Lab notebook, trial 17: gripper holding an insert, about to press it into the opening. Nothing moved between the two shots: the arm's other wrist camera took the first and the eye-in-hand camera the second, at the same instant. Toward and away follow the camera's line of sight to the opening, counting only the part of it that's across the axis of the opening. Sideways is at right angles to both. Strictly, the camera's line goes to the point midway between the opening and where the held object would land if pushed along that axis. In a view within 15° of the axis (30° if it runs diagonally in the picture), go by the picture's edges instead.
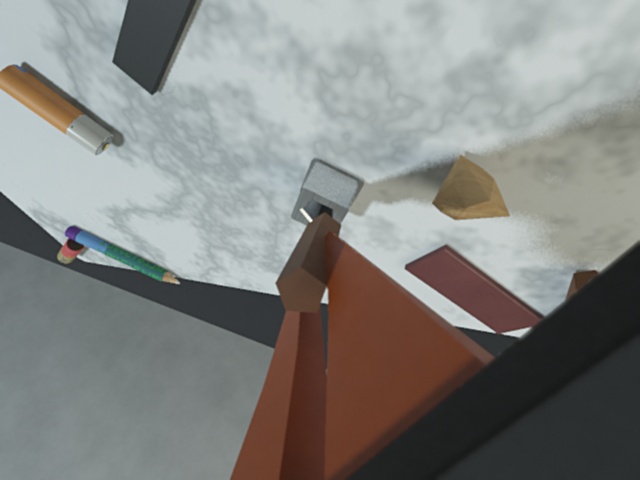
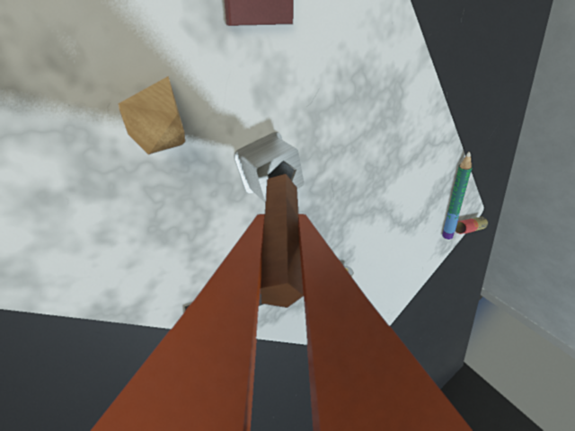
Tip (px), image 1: [324, 229]
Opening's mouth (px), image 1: [318, 213]
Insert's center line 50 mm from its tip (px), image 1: [303, 286]
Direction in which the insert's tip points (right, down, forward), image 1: [0.13, -0.34, 0.93]
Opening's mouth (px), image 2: [281, 177]
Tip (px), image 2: [280, 187]
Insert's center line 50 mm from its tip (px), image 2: [280, 286]
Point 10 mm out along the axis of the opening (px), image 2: [293, 186]
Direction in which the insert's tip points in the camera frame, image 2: [-0.01, -0.68, 0.73]
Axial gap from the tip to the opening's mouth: 12.0 mm
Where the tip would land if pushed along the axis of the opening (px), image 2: [266, 176]
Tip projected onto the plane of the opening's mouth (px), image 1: [333, 209]

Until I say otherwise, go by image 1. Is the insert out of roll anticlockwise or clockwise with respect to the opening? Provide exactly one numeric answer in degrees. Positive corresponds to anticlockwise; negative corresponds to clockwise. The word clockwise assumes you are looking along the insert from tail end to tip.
-11

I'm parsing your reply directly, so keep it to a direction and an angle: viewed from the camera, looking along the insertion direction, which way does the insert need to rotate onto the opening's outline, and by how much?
counterclockwise 11°

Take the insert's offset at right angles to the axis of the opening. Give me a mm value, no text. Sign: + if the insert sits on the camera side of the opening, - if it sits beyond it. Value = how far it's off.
7.1

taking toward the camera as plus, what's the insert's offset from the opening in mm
+7.1 mm

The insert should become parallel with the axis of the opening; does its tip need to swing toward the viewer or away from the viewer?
Toward

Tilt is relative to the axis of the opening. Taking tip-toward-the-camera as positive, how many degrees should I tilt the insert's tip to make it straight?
33 degrees

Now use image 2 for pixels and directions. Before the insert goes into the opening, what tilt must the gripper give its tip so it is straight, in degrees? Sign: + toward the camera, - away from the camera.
+17°

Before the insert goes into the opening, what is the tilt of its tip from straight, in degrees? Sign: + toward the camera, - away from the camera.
-17°
